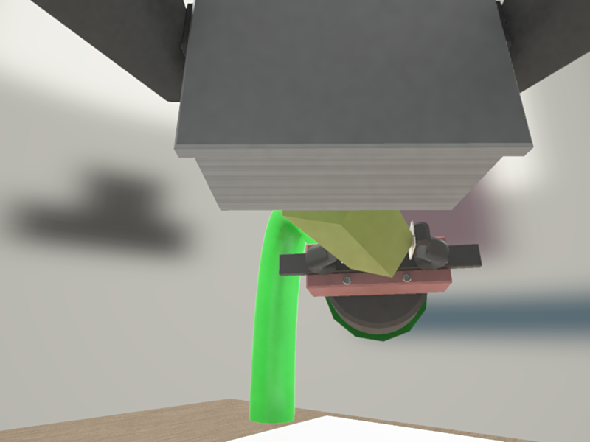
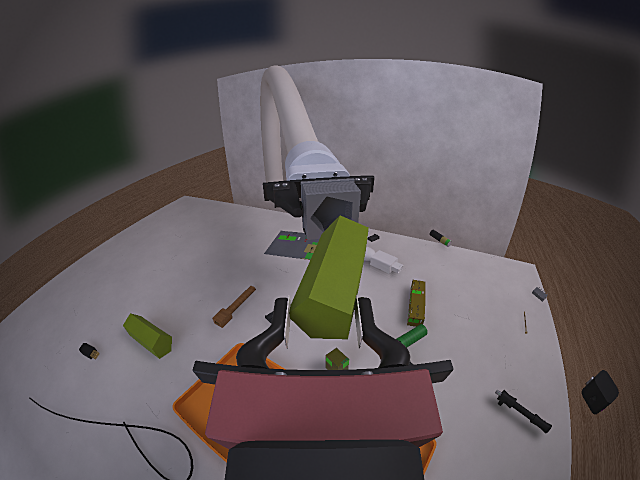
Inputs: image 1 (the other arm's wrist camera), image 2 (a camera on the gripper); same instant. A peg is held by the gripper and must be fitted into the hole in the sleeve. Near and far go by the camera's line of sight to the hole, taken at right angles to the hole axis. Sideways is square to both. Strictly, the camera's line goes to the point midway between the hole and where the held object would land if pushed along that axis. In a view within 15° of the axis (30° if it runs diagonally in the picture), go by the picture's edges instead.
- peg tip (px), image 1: [322, 179]
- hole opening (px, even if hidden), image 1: [332, 117]
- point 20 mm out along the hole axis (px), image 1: [326, 162]
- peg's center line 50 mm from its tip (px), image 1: [363, 227]
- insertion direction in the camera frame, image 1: [-0.01, -0.36, -0.93]
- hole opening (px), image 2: [333, 216]
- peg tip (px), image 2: [346, 237]
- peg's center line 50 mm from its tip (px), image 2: [331, 286]
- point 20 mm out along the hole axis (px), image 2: [338, 228]
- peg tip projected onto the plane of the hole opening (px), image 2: [333, 208]
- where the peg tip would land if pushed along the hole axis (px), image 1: [333, 90]

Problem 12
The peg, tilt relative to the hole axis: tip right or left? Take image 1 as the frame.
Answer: left

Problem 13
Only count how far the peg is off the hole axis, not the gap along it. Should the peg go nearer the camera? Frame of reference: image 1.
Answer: Yes

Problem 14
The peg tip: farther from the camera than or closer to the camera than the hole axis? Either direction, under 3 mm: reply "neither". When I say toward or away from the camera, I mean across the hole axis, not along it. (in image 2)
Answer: closer
